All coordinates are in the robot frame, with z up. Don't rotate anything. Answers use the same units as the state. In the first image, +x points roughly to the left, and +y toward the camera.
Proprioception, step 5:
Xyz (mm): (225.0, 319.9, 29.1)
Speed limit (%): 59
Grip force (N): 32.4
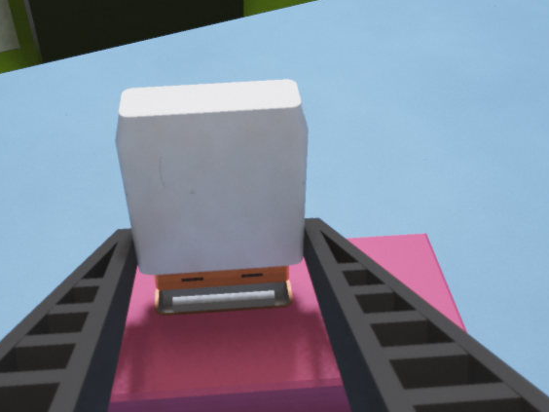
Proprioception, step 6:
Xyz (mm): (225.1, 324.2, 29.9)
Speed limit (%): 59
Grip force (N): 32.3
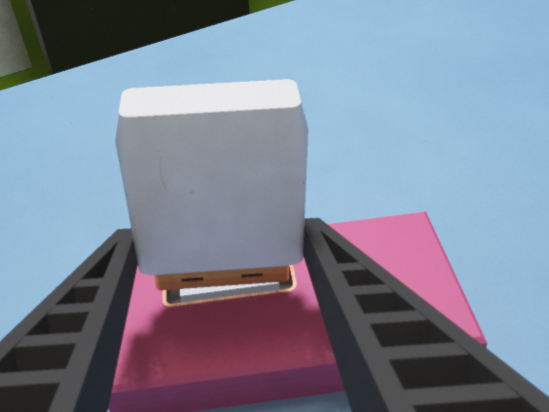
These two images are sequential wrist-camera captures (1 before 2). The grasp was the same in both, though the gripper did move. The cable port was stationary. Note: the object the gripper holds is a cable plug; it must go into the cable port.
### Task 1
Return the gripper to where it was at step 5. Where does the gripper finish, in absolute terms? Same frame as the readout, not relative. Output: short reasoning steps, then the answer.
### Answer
Now at (225.1, 324.2, 29.9)
Move by (-0.1, -4.3, -0.8)
x: 225.1 - 0.1 = 225.0
y: 324.2 - 4.3 = 319.9
z: 29.9 - 0.8 = 29.1
So: (225.0, 319.9, 29.1)
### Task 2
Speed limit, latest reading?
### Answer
59%
